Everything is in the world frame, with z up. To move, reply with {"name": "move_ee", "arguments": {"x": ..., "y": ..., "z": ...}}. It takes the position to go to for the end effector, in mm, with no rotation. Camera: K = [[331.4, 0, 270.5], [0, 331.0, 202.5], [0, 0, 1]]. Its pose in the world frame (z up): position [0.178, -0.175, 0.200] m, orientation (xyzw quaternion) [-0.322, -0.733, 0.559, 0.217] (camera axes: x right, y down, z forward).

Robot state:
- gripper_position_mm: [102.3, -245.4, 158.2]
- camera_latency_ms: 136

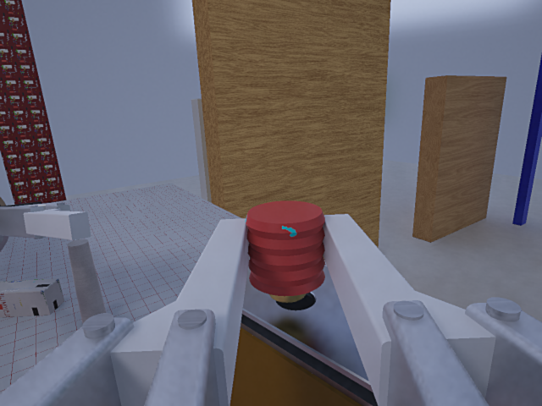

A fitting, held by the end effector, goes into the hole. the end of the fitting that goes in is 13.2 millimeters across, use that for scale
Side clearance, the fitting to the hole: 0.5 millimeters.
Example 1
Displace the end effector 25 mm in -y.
{"name": "move_ee", "arguments": {"x": 102.3, "y": -270.4, "z": 158.2}}
